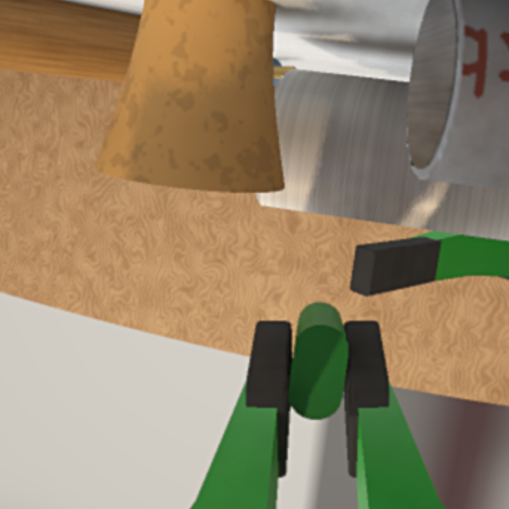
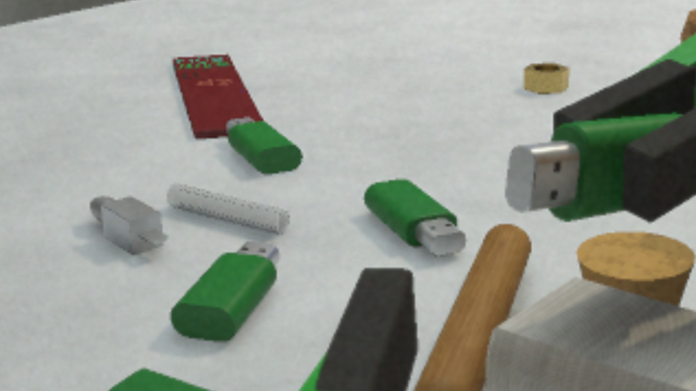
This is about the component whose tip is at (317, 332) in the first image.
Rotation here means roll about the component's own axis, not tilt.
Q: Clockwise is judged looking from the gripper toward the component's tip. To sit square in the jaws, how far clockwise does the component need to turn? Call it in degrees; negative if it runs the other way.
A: -7.0

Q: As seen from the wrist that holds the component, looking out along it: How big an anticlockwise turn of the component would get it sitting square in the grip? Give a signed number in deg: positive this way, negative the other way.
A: 7.0

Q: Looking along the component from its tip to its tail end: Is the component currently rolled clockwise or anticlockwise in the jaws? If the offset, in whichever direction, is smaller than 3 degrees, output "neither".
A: anticlockwise

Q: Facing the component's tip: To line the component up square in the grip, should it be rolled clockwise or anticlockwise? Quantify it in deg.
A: clockwise, 7.0 degrees

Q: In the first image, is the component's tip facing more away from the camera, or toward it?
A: away
